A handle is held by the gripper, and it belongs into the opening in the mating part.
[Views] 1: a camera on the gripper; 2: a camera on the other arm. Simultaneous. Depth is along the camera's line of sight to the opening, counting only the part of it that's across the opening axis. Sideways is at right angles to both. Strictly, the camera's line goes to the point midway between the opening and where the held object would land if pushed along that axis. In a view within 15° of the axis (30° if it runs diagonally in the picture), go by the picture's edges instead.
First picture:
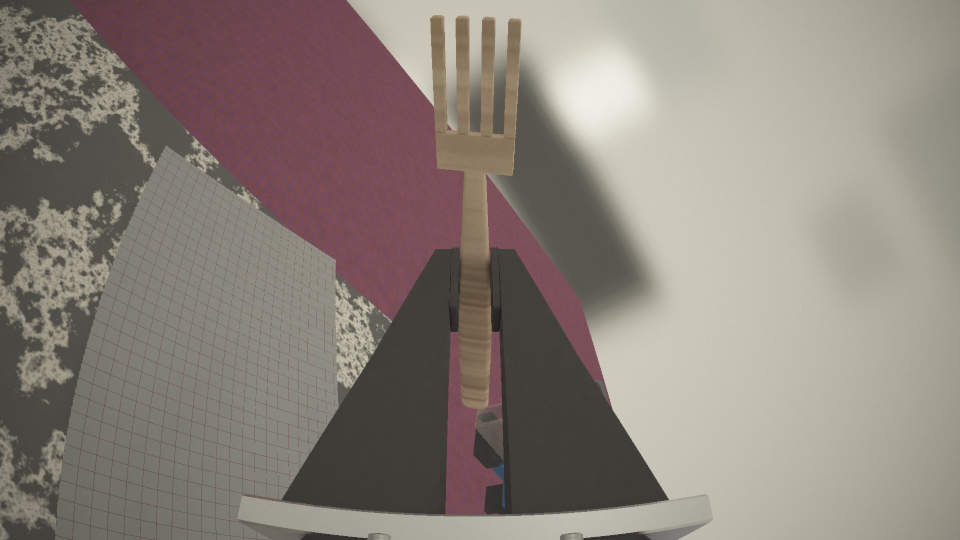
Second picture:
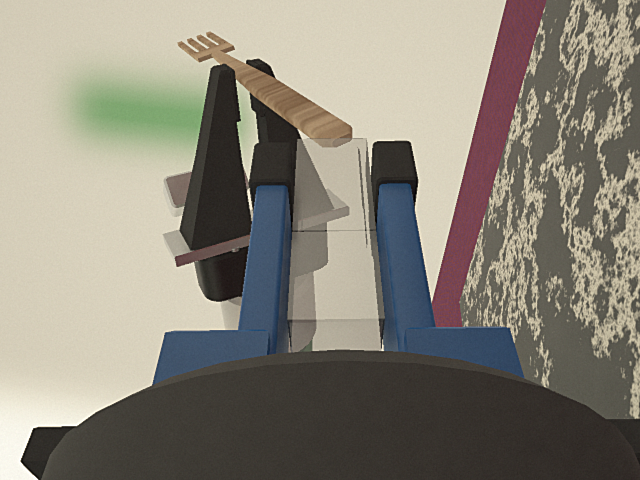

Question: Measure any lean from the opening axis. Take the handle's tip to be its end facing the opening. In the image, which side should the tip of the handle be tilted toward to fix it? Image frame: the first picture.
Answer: Right
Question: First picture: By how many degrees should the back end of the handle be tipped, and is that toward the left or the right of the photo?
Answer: 17°, toward the left.
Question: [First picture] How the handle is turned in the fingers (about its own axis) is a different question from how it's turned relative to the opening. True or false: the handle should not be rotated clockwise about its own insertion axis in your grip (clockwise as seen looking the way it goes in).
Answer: True
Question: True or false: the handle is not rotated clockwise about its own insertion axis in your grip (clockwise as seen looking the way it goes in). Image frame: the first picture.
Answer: False
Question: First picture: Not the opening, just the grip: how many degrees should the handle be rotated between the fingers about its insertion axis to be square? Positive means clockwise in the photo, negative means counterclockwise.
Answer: -10°
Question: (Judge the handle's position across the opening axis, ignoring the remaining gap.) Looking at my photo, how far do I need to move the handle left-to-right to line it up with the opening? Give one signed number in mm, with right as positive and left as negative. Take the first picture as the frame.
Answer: +4.8 mm
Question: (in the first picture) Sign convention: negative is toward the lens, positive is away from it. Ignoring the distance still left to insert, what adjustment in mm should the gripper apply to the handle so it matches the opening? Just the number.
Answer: 1.6
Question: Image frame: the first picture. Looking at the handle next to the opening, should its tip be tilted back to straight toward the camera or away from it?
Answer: Its tip should be tilted back toward the camera.
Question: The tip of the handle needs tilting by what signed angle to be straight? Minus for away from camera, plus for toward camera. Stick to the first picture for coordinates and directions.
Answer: +26°
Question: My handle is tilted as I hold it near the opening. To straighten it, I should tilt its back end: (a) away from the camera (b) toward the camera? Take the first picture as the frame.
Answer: a
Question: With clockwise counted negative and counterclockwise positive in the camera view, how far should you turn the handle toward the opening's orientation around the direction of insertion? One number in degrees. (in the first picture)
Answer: +8°
